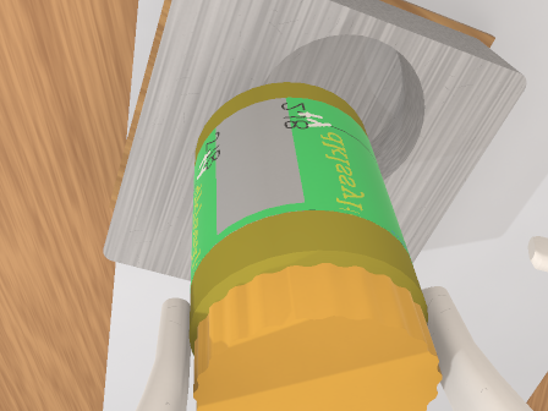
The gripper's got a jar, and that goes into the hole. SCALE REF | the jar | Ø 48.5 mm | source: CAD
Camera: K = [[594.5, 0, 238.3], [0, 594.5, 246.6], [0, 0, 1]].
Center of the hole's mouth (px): (338, 122)
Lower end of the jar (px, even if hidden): (281, 157)
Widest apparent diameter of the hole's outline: 177 px
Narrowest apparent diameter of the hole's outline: 156 px
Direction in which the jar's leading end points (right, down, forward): [-0.03, -0.69, 0.73]
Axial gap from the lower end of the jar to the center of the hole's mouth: 19 mm
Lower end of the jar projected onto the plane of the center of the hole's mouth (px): (275, 130)
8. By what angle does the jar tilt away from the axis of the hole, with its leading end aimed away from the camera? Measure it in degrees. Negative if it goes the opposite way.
-8.1
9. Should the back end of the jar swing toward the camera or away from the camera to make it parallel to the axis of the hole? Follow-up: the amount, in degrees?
Toward, 8.1 deg
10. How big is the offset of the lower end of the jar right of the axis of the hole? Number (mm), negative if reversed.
-19
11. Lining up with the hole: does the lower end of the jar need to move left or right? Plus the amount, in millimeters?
Right, 19 mm
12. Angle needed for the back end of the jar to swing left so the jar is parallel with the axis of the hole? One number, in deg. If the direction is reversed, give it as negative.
-2.4
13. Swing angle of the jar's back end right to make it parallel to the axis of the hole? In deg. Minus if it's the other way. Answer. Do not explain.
+2.4
